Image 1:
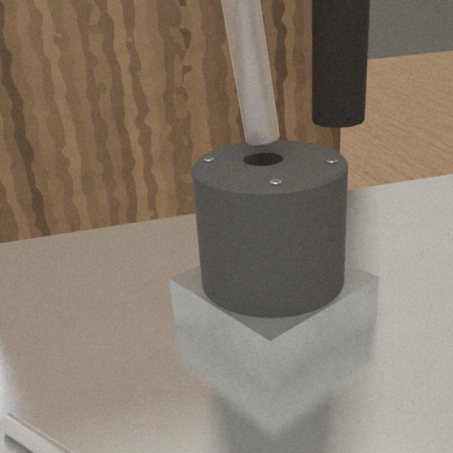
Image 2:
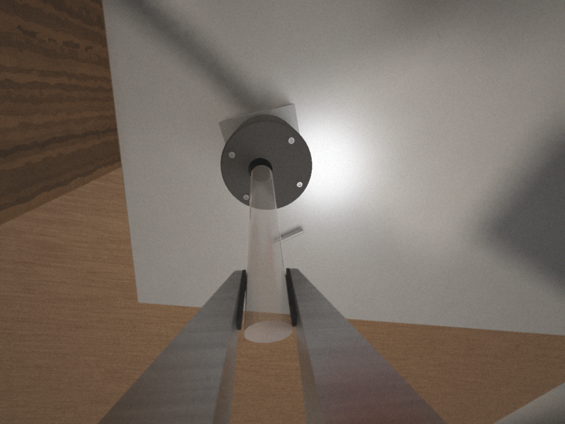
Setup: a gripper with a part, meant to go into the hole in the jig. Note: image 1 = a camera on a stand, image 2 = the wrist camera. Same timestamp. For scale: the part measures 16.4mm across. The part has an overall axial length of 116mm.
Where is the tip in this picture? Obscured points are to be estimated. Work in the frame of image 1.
[262, 140]
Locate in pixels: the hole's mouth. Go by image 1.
[263, 159]
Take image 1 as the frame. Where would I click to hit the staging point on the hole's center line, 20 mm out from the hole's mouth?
[261, 119]
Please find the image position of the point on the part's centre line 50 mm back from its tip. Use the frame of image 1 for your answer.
[246, 35]
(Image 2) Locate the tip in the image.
[261, 174]
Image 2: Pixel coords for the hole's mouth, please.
[260, 170]
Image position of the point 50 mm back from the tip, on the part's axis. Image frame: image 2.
[263, 213]
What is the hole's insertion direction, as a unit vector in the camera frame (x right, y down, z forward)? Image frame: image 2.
[-0.09, -0.48, 0.87]
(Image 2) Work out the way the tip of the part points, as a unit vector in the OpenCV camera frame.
[-0.10, -0.60, 0.79]
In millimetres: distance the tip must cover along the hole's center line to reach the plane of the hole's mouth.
9.9 mm
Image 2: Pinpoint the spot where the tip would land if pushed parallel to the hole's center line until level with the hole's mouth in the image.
[261, 170]
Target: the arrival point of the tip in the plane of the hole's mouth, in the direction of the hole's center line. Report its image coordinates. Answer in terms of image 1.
[263, 159]
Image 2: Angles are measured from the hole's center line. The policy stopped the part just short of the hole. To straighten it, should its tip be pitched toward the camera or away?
Its tip should be pitched away from the camera.
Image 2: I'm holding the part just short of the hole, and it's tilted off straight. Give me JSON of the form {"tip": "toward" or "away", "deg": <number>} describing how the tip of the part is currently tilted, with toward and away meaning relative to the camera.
{"tip": "toward", "deg": 8}
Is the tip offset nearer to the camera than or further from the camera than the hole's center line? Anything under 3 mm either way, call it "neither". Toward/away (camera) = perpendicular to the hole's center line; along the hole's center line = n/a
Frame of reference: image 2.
neither
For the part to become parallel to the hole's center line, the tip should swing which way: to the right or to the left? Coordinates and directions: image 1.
Left
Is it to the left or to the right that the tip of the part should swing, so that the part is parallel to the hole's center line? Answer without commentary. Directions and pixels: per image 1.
Left
